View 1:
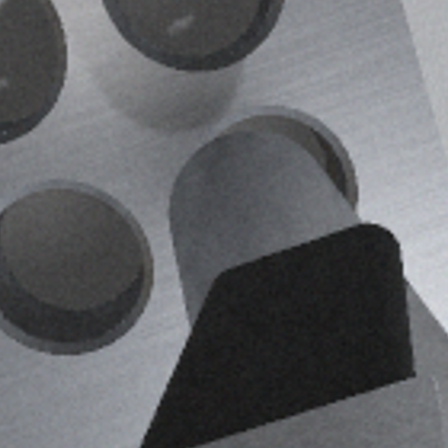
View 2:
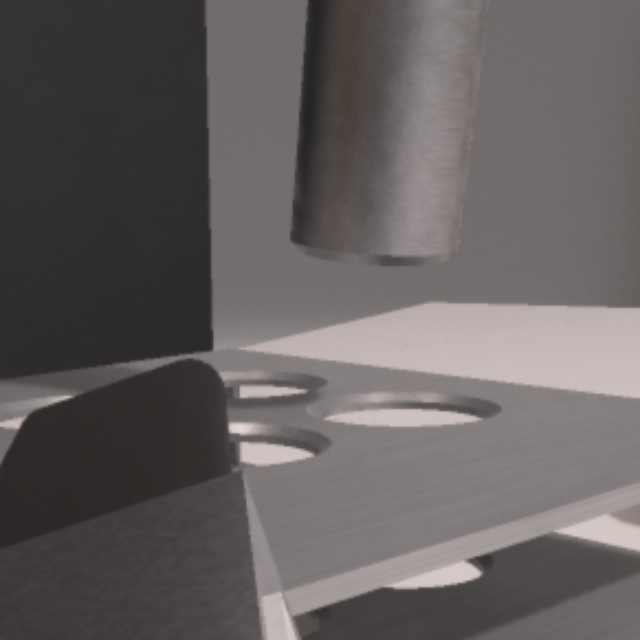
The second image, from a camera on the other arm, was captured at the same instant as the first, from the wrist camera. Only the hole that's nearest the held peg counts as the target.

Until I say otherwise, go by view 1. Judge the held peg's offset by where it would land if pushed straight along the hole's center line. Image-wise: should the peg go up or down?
Down
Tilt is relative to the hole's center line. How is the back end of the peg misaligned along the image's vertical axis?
Tilted down
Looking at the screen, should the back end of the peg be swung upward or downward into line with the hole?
upward
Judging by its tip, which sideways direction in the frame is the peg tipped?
Left
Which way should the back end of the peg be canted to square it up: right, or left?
It should be canted left.
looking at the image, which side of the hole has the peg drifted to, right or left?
left
